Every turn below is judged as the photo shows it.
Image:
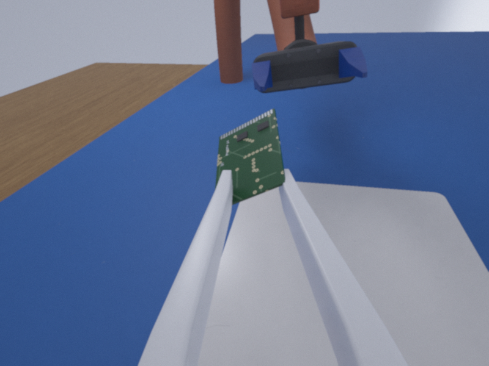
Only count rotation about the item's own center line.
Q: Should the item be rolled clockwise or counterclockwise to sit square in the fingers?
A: clockwise
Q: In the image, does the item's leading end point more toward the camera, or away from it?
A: away
